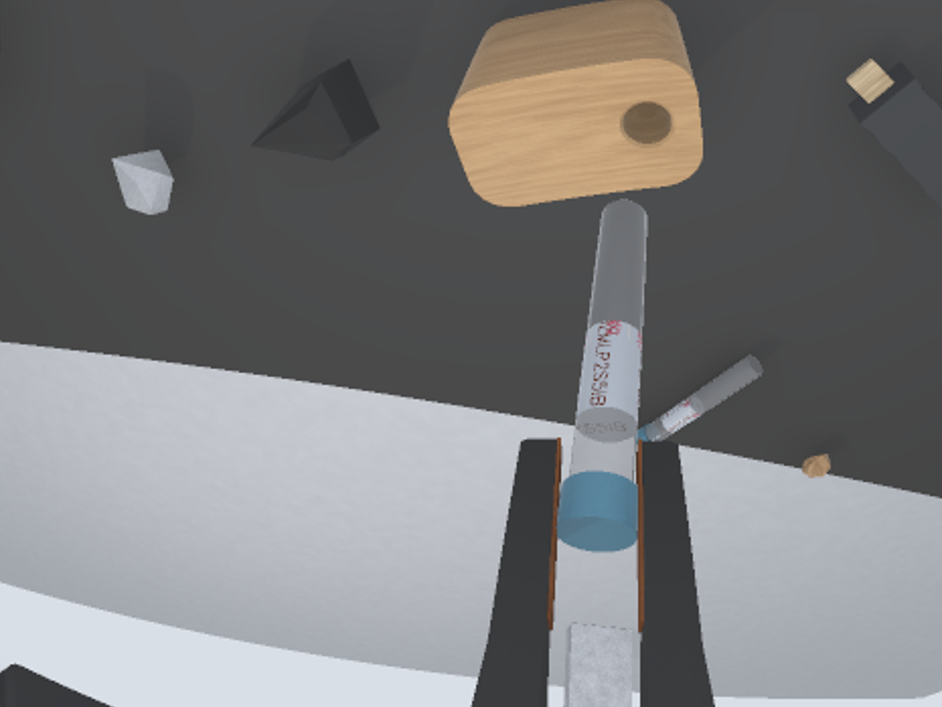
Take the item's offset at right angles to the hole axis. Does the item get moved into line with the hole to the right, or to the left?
right
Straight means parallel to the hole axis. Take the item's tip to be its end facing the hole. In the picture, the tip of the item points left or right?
right
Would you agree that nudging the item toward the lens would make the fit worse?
No
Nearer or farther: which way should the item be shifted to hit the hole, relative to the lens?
Nearer
